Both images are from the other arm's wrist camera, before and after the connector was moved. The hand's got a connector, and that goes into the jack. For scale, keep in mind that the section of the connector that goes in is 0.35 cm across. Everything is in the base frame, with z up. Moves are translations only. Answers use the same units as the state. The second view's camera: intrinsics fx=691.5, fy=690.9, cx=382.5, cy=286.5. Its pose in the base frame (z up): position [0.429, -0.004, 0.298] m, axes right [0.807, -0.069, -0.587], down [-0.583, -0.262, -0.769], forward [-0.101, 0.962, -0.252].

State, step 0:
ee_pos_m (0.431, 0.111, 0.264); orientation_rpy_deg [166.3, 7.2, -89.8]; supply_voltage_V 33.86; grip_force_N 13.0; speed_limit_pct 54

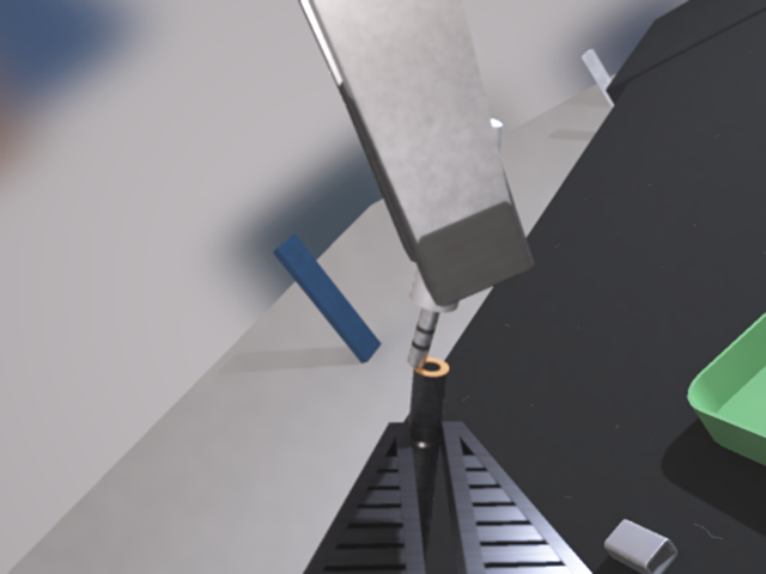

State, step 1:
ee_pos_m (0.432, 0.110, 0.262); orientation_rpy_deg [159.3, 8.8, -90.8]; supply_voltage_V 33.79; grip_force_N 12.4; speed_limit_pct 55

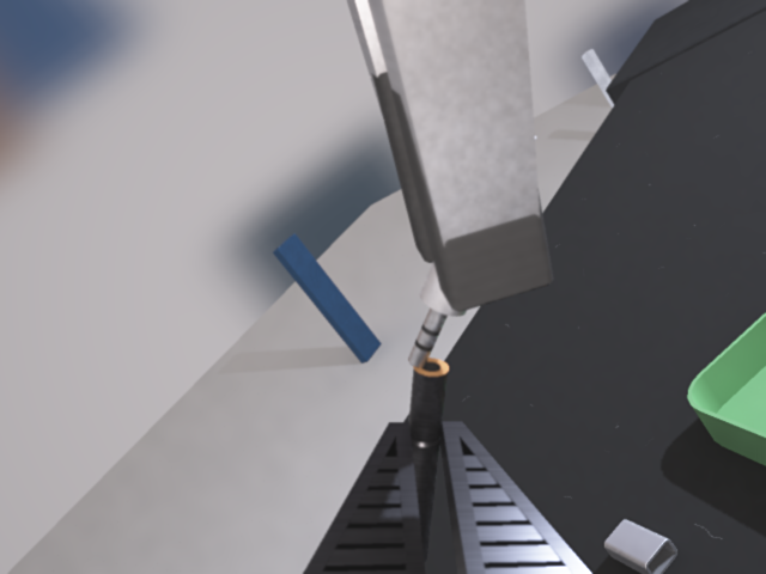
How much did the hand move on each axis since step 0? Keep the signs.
(0.001, -0.001, -0.002)
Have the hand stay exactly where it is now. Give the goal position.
(0.432, 0.110, 0.262)
